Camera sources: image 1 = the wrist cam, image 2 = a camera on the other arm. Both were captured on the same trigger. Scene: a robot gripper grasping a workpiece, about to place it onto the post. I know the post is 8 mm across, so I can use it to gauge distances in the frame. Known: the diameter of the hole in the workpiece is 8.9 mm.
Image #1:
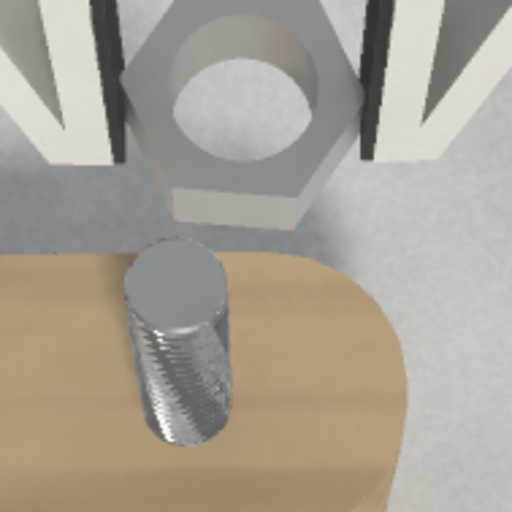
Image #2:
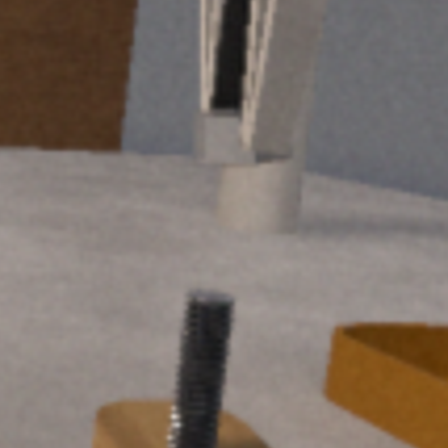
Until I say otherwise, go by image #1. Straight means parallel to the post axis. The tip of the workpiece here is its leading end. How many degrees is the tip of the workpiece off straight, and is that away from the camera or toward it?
9°, away from the camera
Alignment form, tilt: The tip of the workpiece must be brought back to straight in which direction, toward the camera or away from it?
The tip must be brought back 9° toward the camera.
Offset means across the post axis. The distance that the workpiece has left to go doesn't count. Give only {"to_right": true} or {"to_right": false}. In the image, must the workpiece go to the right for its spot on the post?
{"to_right": false}
